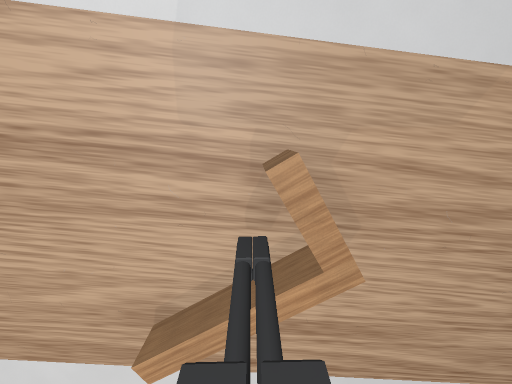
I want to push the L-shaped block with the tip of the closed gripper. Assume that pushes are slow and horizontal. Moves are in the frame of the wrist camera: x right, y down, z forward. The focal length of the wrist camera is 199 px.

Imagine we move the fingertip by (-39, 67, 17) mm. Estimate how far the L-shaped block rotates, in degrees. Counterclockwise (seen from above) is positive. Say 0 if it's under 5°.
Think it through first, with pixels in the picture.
The push goes from (252, 246) to (193, 340).
In the picture, it goes mostly down.
The center of mass is at (259, 279).
The push's line passes left of the center of mass.
Pushing down, left of the center of mass, turns it counterclockwise.
Answer: 12

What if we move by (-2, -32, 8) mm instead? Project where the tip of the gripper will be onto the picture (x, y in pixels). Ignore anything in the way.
(249, 190)

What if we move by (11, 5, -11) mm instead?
(272, 262)
